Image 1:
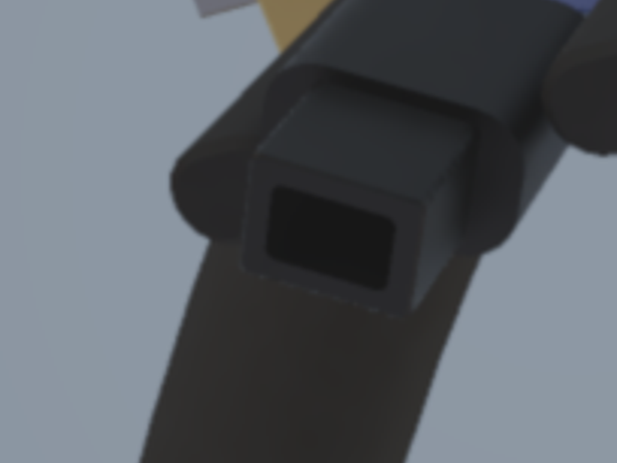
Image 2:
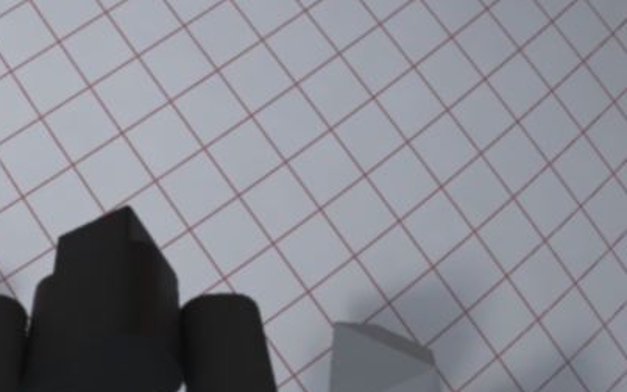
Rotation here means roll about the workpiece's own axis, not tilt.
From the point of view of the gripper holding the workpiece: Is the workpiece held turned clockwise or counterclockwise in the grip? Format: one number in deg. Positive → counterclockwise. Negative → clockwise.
30
